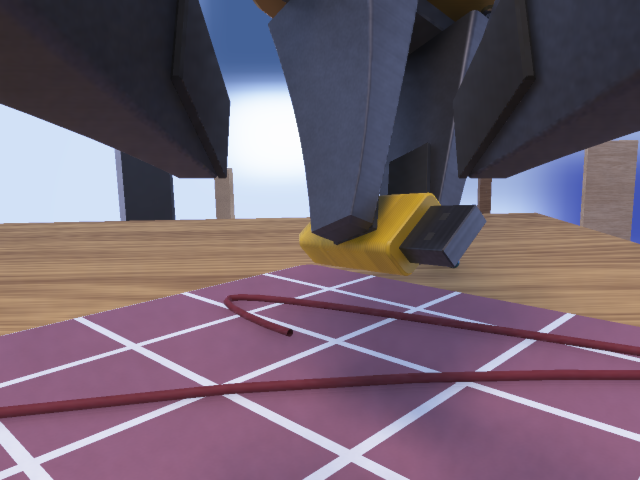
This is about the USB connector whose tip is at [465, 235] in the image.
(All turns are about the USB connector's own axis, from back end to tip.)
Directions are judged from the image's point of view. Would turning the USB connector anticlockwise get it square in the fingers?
Yes

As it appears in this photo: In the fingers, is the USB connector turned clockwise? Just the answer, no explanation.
Yes

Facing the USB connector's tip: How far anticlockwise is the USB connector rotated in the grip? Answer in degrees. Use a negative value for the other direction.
-27.4

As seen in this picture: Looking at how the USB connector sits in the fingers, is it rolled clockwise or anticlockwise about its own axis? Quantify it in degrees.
Clockwise, 27.4°
